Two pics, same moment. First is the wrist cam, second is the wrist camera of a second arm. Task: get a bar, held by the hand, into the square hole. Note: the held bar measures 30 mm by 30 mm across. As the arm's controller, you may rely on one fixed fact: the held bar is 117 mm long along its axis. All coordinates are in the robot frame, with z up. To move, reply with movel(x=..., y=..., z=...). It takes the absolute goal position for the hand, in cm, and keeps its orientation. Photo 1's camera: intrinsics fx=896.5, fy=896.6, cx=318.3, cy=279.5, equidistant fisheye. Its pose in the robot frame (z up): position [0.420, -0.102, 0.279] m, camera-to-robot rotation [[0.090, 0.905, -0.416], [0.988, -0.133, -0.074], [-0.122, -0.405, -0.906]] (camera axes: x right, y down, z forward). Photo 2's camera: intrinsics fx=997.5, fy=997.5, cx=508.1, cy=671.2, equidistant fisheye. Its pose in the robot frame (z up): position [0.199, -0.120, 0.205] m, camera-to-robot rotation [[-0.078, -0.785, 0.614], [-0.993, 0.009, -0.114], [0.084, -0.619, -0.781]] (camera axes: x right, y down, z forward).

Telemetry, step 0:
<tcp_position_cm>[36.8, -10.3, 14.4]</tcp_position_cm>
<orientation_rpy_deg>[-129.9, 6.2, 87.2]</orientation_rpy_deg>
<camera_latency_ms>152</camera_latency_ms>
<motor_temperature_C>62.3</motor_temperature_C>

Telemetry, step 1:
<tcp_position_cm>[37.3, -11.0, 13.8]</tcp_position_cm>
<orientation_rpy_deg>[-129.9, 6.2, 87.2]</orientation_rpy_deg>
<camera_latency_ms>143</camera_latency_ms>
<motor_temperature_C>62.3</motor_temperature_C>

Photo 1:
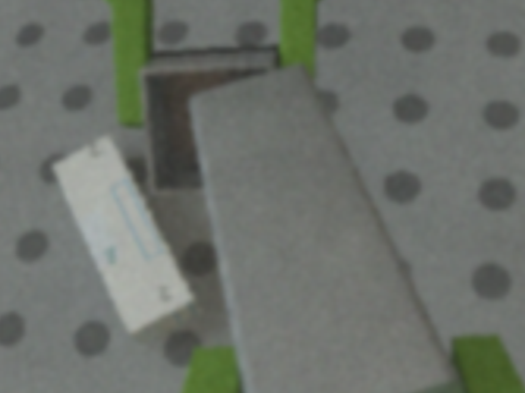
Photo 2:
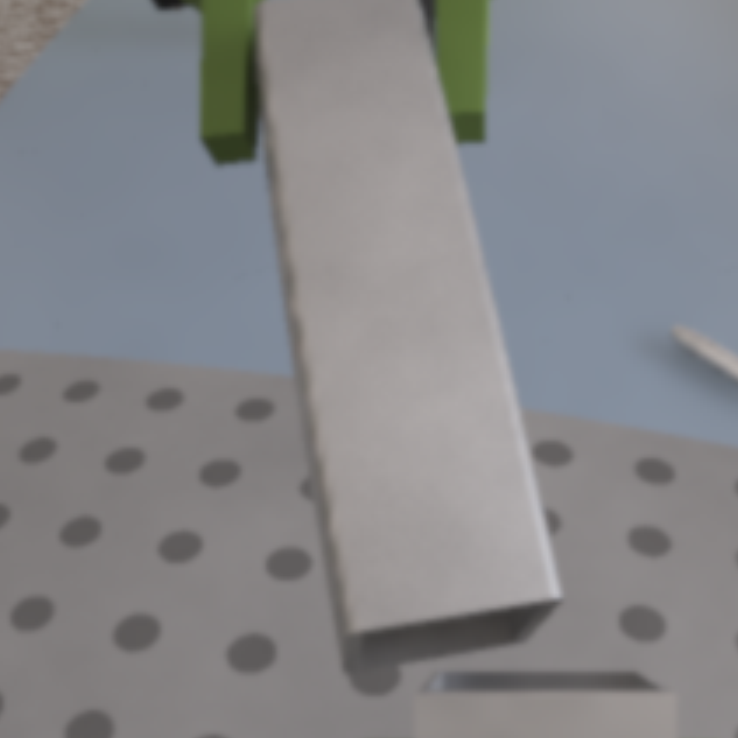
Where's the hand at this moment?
[37.3, -11.0, 13.8]

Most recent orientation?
[-129.9, 6.2, 87.2]

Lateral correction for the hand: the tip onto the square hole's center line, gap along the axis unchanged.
movel(x=37.2, y=-12.4, z=13.9)
